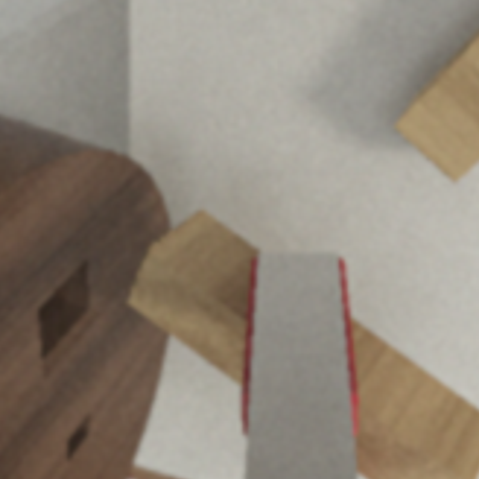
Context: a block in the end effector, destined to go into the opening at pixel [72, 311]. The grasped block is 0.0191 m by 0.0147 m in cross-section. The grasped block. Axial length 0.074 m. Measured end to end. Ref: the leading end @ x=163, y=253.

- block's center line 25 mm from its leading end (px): x=264, y=327
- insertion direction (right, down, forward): [-0.93, -0.33, 0.18]
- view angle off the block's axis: 75°
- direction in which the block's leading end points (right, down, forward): [-0.80, -0.59, 0.08]
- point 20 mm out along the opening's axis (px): x=156, y=342
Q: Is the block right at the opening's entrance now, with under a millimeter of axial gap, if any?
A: no
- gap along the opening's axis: 18.8 mm
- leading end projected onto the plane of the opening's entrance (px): x=79, y=224
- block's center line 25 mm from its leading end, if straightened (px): x=279, y=294
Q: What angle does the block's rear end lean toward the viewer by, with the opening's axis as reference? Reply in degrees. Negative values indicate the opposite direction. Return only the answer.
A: -6
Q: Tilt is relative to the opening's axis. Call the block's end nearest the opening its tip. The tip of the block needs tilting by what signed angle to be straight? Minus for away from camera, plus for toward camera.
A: -6°
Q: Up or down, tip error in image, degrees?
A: Up 16°
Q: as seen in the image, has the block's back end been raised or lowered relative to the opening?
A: it's been lowered.
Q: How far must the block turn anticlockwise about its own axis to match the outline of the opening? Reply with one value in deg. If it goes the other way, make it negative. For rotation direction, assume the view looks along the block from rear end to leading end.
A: 3
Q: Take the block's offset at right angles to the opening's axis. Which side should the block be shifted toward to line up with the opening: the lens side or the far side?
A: the far side
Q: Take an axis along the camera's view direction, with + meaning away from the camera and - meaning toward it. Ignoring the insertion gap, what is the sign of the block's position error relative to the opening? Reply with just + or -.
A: -
